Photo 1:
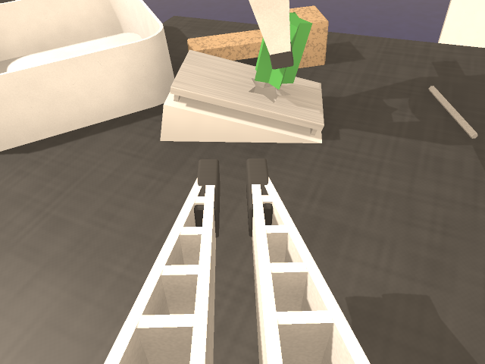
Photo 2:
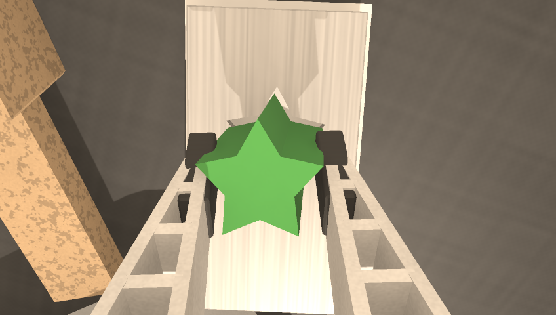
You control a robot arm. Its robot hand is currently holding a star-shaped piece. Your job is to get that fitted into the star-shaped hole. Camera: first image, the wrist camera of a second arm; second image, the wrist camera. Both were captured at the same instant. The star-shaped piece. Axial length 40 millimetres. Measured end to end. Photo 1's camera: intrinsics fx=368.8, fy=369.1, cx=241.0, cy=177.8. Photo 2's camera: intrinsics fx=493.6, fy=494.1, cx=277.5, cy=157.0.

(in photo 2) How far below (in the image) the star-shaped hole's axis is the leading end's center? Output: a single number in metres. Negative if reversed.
-0.0004

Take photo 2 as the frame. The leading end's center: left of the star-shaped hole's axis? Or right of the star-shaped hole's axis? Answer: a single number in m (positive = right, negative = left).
0.0002

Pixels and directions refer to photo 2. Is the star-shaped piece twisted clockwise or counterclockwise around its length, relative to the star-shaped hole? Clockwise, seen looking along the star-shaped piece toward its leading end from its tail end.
Counterclockwise

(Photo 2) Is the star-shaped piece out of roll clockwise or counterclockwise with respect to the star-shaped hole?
Counterclockwise

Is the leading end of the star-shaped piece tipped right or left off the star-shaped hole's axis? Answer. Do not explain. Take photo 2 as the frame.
Right

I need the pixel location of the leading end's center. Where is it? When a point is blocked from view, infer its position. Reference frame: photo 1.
(272,78)

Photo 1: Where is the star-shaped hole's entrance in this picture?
(268,89)

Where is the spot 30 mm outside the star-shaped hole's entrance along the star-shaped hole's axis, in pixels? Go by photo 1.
(280,47)

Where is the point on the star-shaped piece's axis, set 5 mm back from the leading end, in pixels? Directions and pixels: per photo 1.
(274,71)

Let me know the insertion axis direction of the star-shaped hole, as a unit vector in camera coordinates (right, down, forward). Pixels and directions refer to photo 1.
[-0.21, 0.69, 0.69]

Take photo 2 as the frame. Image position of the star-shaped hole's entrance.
(275,138)

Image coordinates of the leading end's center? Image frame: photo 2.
(275,143)

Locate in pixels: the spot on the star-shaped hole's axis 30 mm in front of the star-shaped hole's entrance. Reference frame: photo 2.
(272,163)

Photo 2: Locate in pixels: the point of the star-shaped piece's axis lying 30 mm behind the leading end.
(263,172)

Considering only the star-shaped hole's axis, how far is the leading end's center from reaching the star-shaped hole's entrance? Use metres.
0.0084 m

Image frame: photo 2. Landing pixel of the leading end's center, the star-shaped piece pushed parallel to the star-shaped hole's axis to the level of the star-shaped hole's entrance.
(275,137)

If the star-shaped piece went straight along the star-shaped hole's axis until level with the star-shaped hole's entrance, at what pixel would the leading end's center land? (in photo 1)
(268,89)
